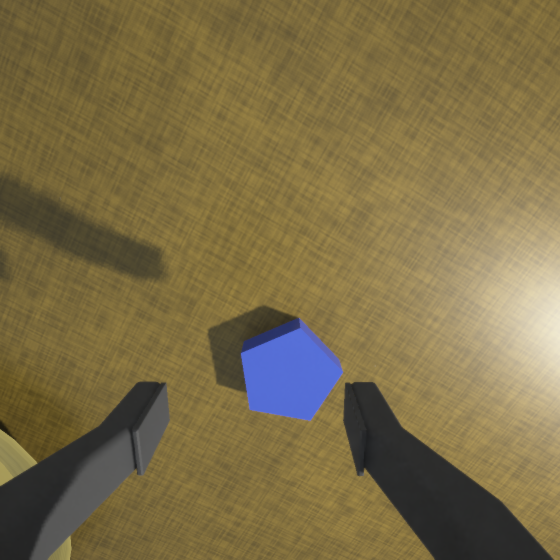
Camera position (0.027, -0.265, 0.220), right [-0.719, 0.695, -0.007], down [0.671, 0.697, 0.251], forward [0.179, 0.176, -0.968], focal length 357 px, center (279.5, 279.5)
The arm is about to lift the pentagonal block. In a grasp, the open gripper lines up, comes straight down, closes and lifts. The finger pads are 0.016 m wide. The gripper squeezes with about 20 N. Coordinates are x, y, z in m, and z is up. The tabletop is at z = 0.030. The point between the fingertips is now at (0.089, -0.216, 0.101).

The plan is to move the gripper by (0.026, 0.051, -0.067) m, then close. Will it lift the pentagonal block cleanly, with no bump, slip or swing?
No.
